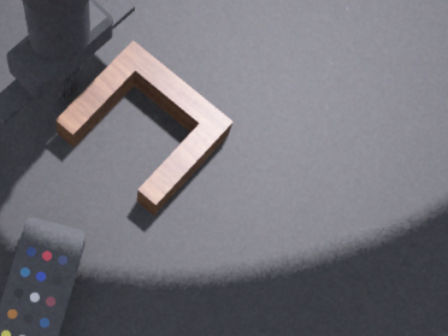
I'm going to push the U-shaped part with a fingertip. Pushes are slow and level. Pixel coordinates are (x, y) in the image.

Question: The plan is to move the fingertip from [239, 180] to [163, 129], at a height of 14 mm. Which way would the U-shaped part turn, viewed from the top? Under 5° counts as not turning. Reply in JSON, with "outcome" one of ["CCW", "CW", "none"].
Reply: {"outcome": "none"}

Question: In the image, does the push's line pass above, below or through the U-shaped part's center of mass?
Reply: Through it
